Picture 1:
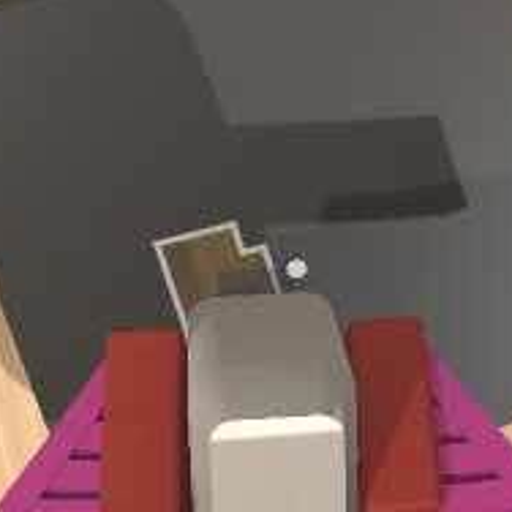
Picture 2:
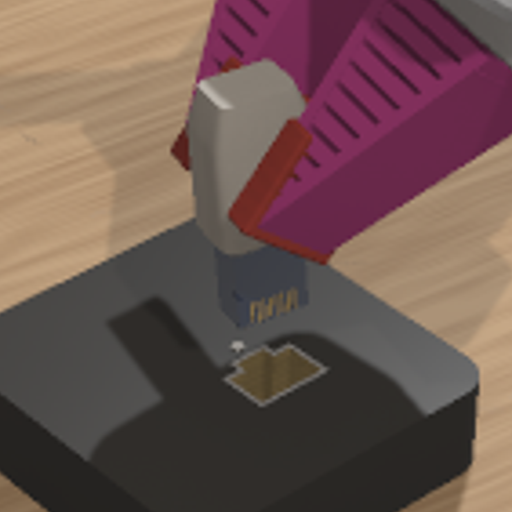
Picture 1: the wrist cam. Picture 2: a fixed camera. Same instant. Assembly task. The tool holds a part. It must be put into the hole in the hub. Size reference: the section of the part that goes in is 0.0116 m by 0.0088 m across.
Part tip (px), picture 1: (254, 324)
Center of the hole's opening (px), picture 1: (213, 289)
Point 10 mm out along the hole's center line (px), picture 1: (210, 326)
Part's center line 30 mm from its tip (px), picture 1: (272, 443)
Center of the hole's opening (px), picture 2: (276, 374)
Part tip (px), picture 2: (264, 306)
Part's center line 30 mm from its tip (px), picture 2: (251, 139)
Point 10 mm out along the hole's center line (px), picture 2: (277, 322)
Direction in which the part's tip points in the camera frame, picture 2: [0.09, 0.82, 0.56]
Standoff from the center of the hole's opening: 10.0 mm
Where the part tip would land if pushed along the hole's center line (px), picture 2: (262, 359)
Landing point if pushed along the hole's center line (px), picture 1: (255, 287)
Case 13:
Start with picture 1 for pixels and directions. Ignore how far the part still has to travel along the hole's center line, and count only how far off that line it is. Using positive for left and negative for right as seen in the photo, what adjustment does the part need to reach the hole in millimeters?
+4.2 mm
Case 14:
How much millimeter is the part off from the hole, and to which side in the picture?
4.2 mm to the right
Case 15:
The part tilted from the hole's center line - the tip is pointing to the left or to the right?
Left
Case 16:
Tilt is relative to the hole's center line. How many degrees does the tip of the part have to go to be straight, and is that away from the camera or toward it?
4.3°, toward the camera
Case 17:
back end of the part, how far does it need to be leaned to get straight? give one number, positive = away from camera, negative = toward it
+4.3°
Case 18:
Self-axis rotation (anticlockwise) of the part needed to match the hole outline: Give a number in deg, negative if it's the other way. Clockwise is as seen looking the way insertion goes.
14.5
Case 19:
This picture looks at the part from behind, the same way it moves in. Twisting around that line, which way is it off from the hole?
Clockwise.
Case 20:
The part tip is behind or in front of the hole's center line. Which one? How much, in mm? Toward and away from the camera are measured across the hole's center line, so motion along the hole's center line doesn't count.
In front, 0.5 mm
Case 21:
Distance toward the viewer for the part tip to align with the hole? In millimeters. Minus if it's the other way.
-0.5
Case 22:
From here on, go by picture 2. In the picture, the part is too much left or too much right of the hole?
Too much left
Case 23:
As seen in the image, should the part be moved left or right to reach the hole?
Right
